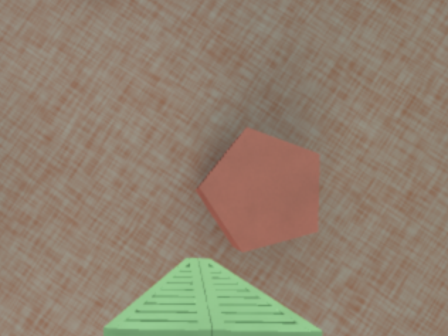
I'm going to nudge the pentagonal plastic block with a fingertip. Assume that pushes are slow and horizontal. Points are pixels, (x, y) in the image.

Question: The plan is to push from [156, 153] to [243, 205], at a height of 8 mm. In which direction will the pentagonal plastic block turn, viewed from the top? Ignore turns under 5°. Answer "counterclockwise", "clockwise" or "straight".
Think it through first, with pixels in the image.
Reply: In the image, it goes mostly right.
The center of mass is at [258, 191].
The push's line passes below the center of mass.
Pushing right, below the center of mass, turns it counterclockwise.
Answer: counterclockwise
